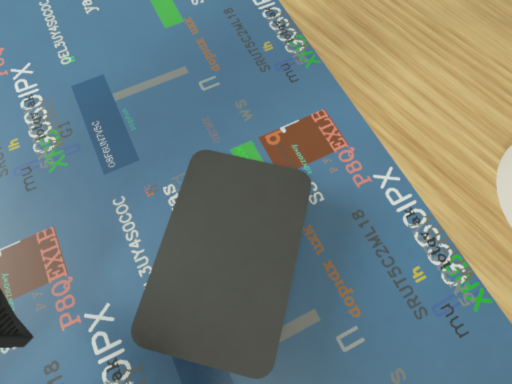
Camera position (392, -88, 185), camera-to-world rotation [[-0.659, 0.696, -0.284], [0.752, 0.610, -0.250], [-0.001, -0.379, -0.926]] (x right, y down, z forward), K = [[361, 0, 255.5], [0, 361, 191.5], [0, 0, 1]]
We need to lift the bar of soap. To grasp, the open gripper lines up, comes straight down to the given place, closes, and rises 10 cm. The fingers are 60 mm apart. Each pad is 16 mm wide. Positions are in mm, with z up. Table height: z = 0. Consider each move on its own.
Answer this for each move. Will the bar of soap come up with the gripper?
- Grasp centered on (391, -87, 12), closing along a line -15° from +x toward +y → No.
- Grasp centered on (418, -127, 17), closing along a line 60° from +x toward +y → No.
